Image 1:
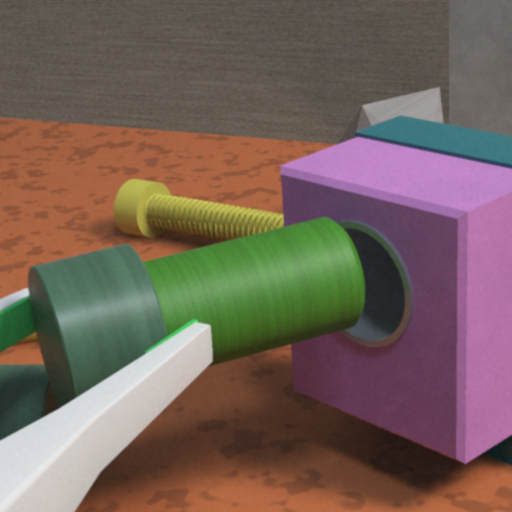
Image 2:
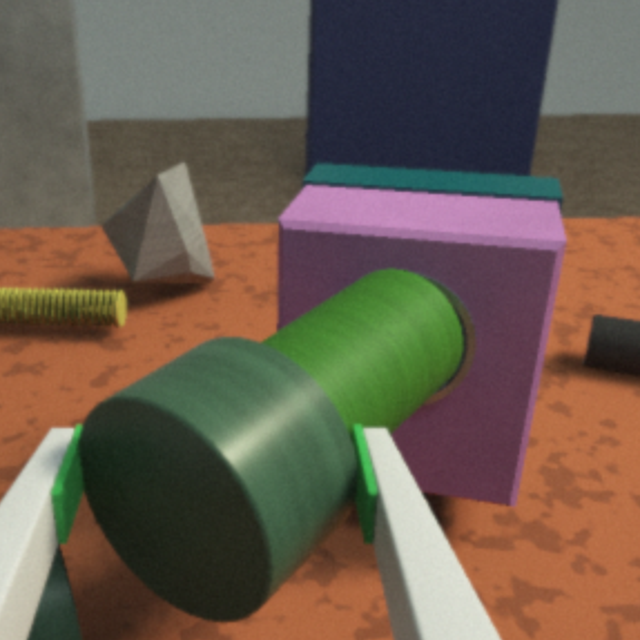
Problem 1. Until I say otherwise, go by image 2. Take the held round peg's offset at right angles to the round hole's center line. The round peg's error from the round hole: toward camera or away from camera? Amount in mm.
Toward camera, 7.2 mm.

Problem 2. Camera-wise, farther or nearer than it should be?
Nearer

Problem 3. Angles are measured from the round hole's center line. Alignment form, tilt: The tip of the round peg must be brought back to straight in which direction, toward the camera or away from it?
The tip must be brought back 5.3° away from the camera.

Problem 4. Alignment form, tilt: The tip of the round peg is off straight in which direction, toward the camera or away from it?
The tip is off straight by 5.3° toward the camera.

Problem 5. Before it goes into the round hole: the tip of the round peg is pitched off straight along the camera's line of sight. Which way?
Toward the lens

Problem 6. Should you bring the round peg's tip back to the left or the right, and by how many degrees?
The left, 21.1°
